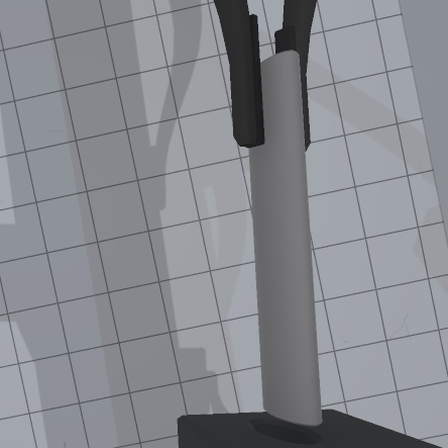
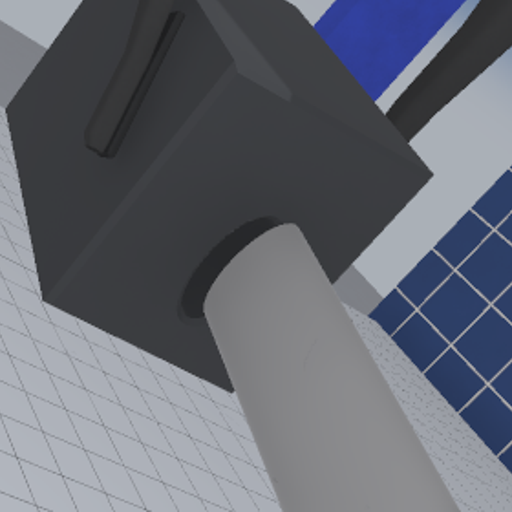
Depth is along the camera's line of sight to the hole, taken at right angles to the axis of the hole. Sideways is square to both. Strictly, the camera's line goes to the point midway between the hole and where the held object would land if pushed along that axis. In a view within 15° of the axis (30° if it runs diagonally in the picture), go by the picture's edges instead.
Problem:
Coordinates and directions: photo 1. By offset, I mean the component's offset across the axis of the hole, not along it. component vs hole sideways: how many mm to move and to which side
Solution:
2 mm, left

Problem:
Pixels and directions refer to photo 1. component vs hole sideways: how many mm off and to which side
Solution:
2 mm, right

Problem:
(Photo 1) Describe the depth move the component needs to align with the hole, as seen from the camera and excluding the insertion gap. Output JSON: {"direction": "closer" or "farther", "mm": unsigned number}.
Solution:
{"direction": "farther", "mm": 3}

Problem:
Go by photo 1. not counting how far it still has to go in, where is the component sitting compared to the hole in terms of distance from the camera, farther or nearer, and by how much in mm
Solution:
nearer, 3 mm

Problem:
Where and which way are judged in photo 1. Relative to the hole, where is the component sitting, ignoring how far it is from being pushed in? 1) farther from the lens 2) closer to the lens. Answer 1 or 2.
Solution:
2
